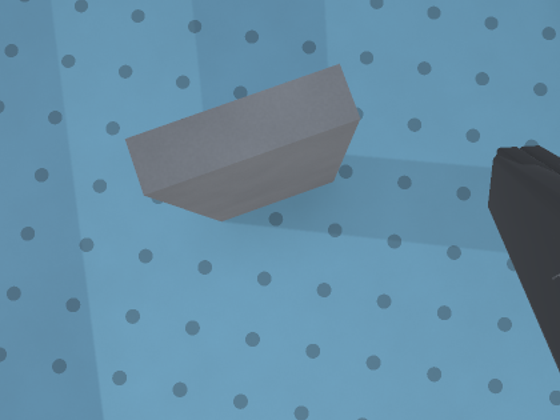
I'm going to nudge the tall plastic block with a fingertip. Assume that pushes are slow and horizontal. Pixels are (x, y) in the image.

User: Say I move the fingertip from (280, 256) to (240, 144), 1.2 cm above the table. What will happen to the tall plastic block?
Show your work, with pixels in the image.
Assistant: In the image, it goes mostly up.
The center of mass is at (262, 167). Projected to the push's height, it's at (270, 183).
The push's line passes left of the center of mass.
Pushing up, left of the center of mass, turns it clockwise.
Answer: It slides, and turns clockwise by about 60° (seen from above).
